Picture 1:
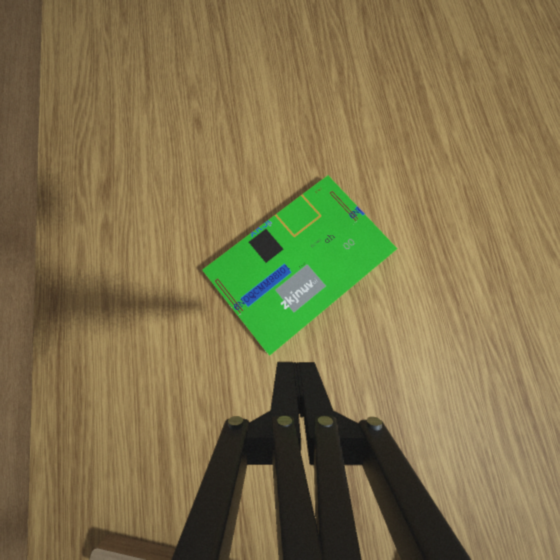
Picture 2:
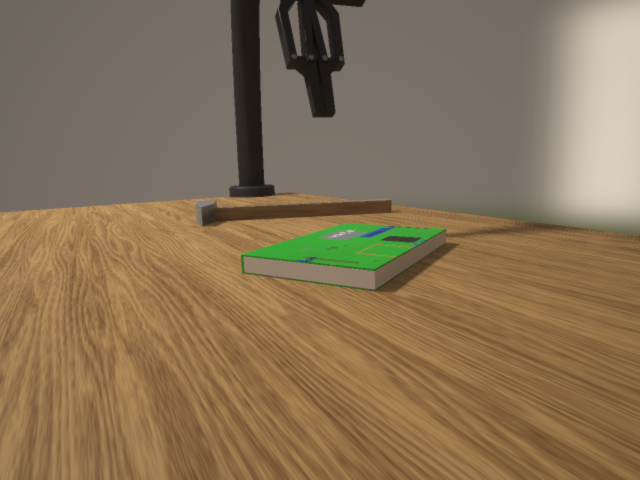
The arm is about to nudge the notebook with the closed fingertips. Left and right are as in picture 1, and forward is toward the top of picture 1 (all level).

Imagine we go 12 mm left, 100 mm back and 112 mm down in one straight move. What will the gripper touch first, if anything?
The table
